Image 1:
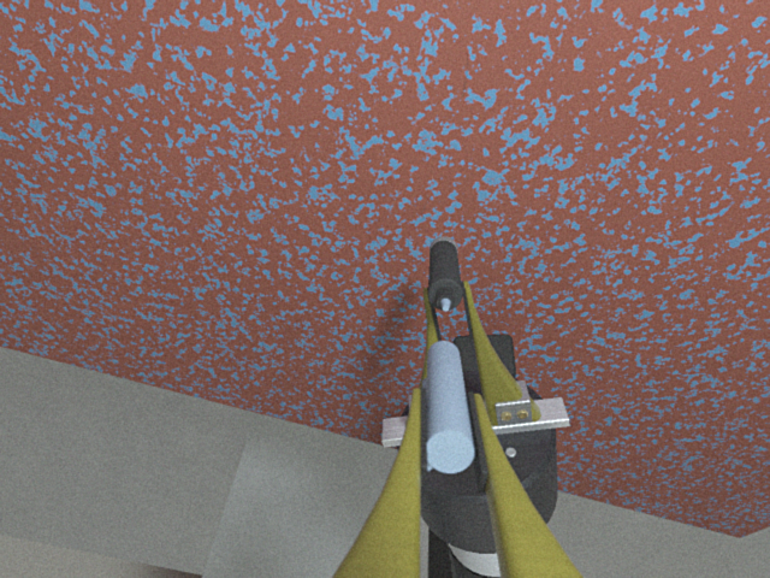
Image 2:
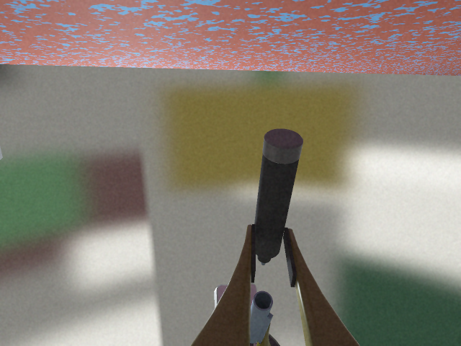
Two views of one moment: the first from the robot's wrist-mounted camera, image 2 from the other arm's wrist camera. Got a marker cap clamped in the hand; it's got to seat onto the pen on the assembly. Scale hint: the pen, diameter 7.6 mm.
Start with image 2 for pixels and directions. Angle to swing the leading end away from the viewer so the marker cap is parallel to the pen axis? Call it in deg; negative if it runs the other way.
7.2
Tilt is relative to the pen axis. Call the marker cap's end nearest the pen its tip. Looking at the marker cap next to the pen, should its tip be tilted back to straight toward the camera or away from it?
Its tip should be tilted back away from the camera.
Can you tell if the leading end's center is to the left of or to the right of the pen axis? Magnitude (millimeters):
3.3 mm right
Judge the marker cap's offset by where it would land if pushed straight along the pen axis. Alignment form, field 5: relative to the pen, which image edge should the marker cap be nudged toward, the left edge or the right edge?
Left edge
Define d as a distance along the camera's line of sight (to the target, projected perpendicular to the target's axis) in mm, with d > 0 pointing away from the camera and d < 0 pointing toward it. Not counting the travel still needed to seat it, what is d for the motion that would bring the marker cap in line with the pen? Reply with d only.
6.4
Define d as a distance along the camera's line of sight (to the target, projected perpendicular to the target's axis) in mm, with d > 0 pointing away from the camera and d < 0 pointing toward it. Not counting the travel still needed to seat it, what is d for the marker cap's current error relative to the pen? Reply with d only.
-6.4
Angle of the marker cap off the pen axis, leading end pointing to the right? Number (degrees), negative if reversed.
3.0
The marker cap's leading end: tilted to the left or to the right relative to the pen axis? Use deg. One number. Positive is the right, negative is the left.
3.0
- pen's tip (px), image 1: (445, 308)
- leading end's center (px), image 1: (443, 355)
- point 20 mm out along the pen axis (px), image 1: (446, 333)
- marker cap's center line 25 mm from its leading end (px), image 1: (445, 388)
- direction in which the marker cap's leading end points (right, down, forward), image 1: [0.09, -0.24, 0.97]
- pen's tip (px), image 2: (263, 263)
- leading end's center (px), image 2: (263, 300)
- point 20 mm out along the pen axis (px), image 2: (259, 285)
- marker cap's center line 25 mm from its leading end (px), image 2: (257, 317)
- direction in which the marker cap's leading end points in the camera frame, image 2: [0.05, -0.71, -0.70]
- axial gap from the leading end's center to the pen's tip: 22.7 mm
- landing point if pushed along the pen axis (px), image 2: (267, 275)
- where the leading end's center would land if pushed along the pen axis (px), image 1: (442, 325)
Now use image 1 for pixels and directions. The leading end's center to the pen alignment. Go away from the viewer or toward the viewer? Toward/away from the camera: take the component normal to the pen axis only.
toward
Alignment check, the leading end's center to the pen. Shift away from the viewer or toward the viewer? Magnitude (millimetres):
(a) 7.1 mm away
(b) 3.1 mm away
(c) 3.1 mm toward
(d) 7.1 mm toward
d
